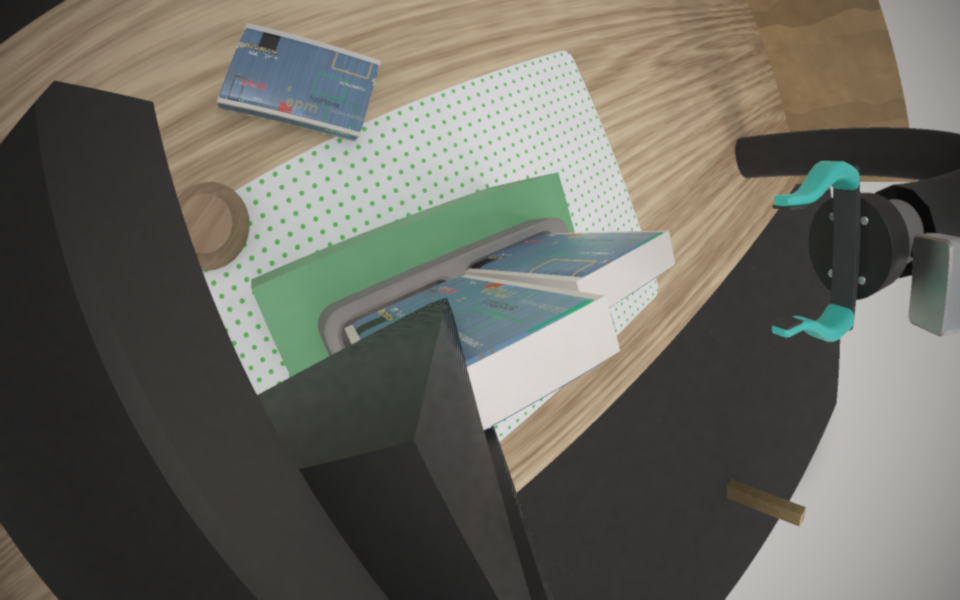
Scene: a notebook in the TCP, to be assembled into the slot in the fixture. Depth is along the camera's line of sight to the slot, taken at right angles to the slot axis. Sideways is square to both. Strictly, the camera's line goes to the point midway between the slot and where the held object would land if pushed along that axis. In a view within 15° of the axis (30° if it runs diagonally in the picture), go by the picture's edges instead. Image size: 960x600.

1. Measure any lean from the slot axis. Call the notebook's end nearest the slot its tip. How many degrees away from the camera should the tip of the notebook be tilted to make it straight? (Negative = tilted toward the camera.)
-8°
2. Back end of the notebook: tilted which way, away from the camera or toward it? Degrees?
Toward the camera, 8°
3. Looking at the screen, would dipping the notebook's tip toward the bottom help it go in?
Yes
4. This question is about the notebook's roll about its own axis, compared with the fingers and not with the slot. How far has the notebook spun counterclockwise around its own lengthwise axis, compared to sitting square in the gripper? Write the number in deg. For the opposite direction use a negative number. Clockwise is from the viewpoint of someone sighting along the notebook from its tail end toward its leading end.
1
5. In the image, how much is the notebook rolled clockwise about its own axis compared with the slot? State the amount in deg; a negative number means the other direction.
-1
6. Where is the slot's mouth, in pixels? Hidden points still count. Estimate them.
[402, 317]
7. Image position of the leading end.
[414, 316]
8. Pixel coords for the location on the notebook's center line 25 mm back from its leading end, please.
[428, 324]
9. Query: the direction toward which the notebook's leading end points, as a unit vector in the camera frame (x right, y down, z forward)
[-0.37, -0.11, 0.92]
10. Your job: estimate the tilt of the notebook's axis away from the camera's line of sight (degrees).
16
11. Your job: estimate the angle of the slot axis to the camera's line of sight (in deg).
22
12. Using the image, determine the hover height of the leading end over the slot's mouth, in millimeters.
16.3
